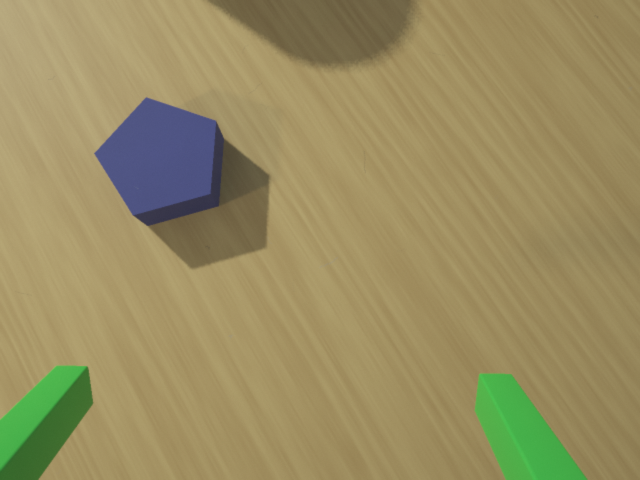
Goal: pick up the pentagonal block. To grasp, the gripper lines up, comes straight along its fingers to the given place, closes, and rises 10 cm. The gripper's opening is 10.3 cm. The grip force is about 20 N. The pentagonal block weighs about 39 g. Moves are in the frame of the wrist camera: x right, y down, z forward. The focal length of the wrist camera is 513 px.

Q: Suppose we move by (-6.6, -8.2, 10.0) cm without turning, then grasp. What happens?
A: It's held firmly, and lifts cleanly.

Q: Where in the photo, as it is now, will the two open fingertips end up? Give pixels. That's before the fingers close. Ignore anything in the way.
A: (44, 147) and (266, 150)

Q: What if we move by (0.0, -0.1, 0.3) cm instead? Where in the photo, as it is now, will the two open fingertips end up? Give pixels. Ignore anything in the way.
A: (96, 378) and (473, 385)

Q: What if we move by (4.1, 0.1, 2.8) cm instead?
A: (257, 363) and (579, 369)
